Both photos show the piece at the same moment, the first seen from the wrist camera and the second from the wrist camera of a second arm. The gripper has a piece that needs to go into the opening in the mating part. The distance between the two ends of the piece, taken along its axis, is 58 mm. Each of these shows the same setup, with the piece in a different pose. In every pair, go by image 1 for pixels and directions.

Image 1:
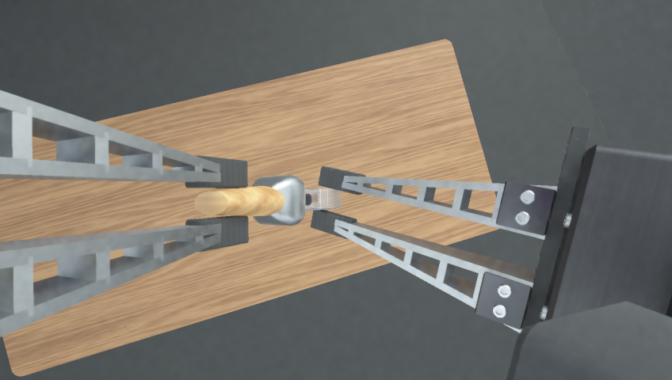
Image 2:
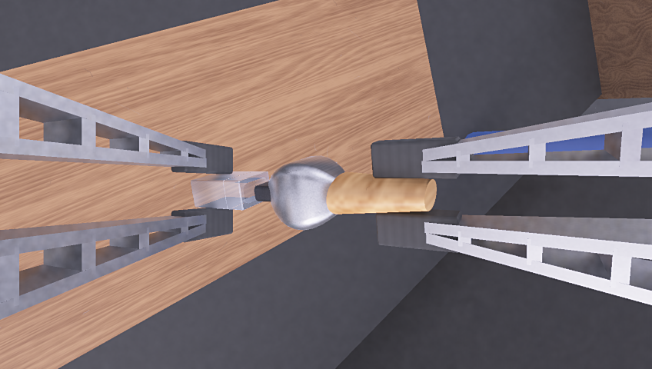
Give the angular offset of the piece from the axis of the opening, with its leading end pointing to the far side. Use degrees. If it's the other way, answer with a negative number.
0.0

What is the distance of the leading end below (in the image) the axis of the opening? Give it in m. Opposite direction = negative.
0.0000

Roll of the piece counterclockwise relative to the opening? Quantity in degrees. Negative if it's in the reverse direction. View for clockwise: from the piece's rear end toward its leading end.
0.0

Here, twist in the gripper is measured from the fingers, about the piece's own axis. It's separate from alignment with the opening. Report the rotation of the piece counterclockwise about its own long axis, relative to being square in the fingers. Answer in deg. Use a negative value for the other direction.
0.0

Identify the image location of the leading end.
(301, 199)

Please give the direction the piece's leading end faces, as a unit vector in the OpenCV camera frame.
[0.45, 0.00, 0.90]

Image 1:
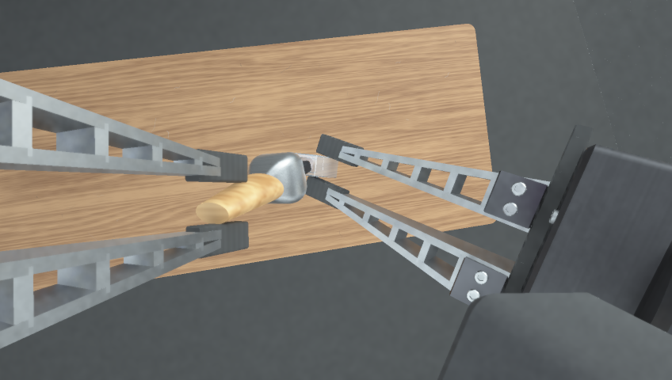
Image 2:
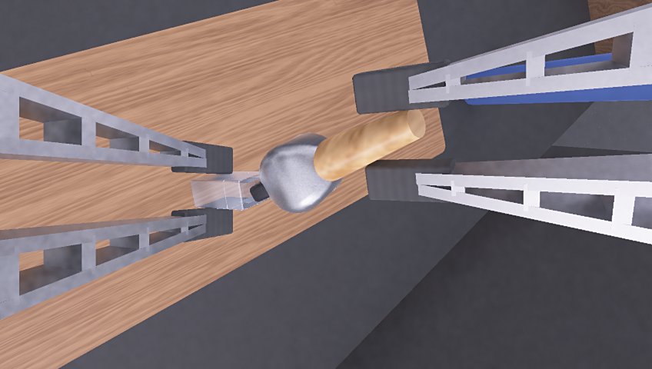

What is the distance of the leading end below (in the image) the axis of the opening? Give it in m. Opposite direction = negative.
0.0011

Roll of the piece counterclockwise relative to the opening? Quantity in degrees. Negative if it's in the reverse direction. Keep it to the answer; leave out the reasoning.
8.4

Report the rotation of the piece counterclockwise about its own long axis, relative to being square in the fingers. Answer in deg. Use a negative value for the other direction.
-0.5

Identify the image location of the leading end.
(300, 166)

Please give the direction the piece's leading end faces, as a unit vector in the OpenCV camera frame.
[0.44, -0.33, 0.83]

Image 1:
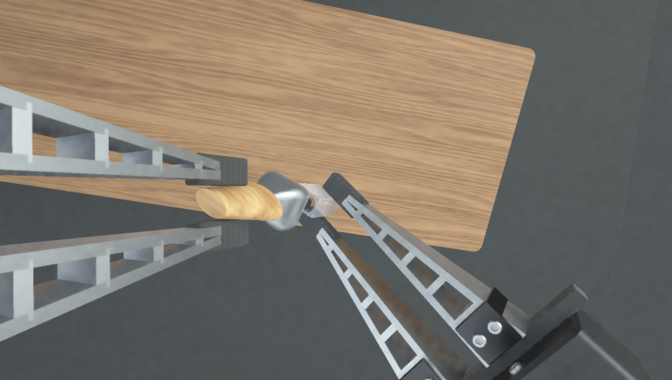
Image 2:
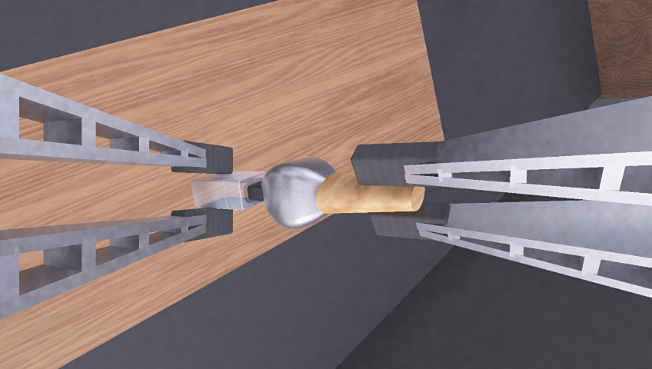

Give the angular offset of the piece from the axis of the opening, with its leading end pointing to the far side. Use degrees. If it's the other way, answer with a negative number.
0.3

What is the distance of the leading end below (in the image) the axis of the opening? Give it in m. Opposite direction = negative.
-0.0004

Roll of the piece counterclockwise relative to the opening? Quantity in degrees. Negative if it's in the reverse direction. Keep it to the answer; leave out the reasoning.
0.0

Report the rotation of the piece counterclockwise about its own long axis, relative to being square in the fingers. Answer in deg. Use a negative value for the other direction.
-29.3

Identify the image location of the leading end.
(301, 199)

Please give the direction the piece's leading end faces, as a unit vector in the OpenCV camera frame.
[0.45, 0.00, 0.90]

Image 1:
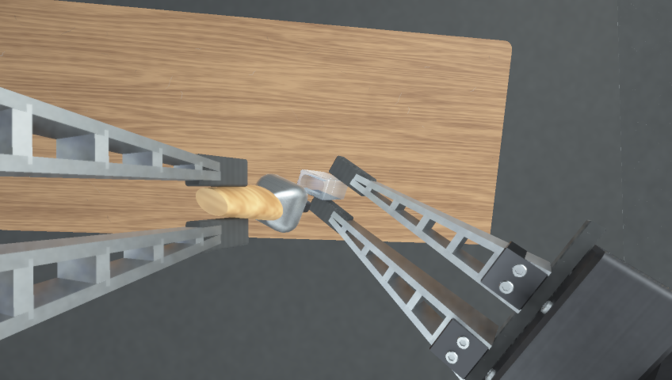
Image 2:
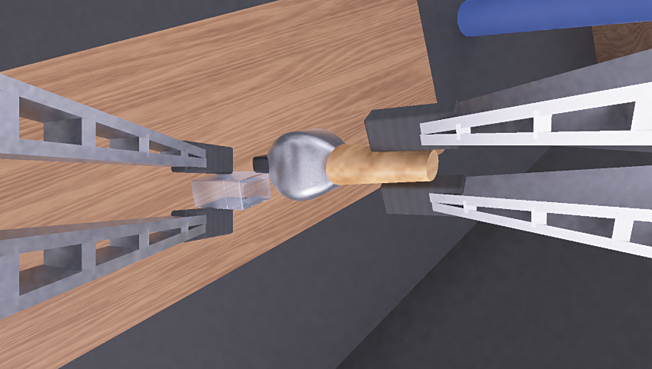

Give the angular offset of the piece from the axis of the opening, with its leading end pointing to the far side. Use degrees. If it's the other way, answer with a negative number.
0.5

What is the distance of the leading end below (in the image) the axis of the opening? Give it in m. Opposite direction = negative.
0.0093

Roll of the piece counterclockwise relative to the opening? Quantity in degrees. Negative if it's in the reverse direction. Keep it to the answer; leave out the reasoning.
-2.1

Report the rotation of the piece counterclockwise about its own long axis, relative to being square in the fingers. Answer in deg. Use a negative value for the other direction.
-23.1

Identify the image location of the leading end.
(300, 203)

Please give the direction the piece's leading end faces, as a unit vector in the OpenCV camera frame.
[0.43, 0.04, 0.90]

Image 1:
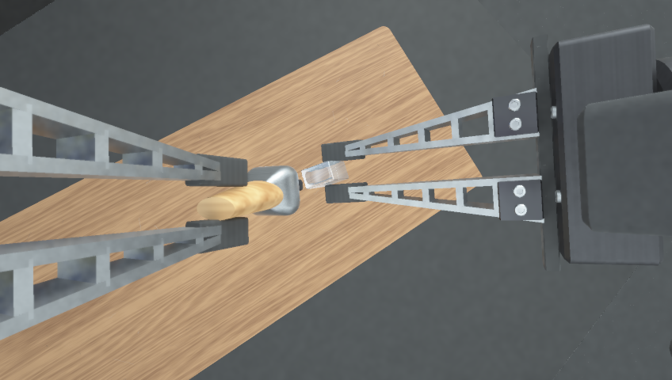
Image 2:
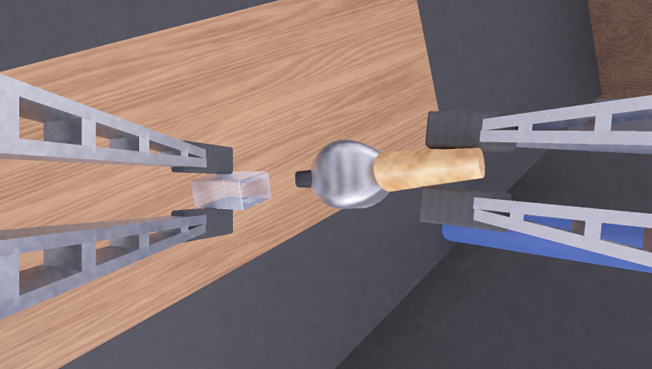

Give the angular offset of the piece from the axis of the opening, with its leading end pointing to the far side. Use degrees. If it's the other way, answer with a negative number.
1.0

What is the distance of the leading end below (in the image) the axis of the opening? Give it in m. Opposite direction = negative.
0.0038

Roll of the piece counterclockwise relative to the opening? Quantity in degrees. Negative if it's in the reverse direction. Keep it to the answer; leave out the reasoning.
-15.5

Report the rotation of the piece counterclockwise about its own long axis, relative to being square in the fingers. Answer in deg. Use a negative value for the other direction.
0.3

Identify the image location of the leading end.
(292, 185)

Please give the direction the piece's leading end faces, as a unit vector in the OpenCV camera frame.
[0.33, -0.15, 0.93]

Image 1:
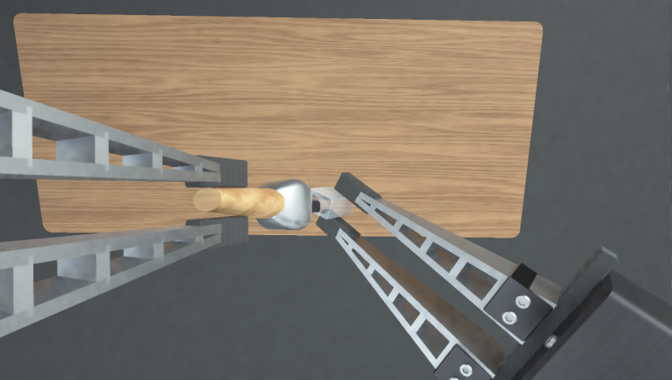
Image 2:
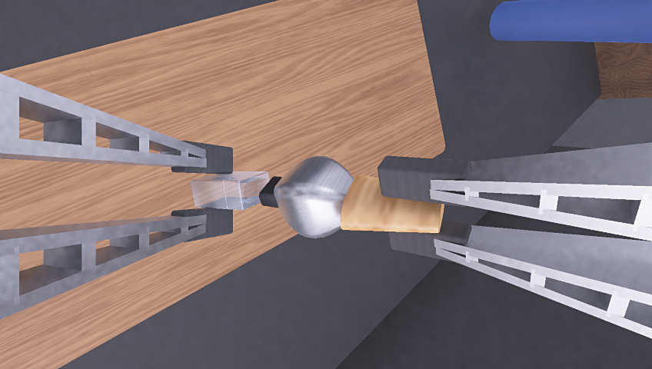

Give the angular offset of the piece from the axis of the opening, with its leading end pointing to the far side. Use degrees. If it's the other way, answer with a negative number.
-1.3

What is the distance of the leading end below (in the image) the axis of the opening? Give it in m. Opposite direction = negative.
0.0010

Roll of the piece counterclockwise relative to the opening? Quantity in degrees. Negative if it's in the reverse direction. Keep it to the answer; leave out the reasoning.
22.3

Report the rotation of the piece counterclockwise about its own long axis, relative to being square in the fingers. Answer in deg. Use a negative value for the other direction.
1.4

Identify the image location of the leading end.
(310, 206)

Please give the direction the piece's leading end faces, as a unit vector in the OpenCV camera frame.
[0.56, 0.08, 0.83]
